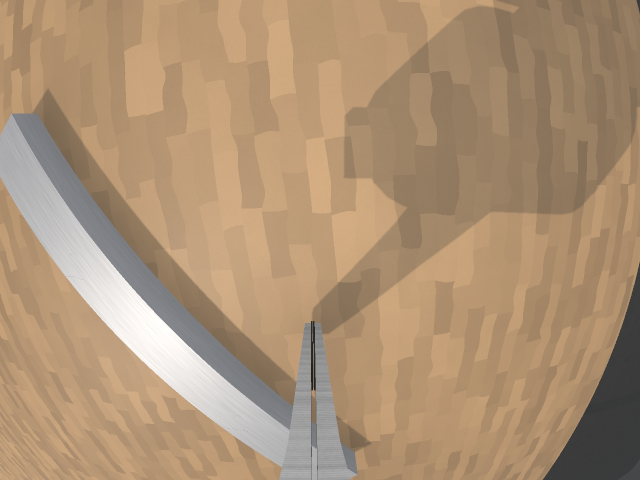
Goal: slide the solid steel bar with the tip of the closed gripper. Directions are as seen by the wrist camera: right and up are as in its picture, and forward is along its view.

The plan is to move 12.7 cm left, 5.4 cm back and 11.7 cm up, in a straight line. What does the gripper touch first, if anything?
Nothing
